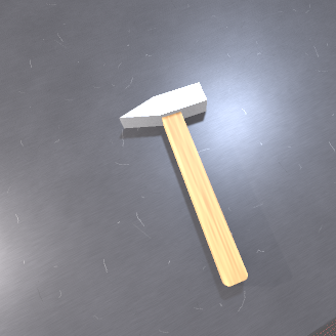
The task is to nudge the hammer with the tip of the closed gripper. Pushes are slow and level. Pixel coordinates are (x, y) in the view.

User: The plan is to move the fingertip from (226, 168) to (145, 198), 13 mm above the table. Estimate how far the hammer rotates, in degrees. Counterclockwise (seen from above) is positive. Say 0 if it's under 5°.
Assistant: -38
